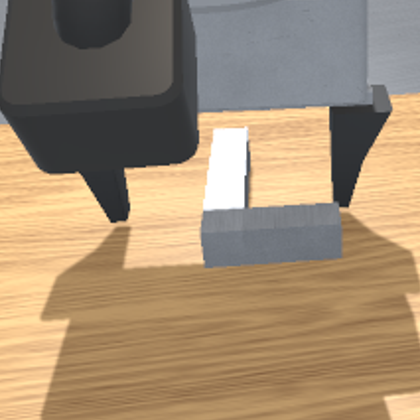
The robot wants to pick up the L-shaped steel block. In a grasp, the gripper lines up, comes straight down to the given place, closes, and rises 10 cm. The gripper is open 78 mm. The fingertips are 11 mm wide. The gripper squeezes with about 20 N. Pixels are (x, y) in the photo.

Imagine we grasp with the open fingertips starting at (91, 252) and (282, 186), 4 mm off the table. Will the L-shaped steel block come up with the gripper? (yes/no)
yes
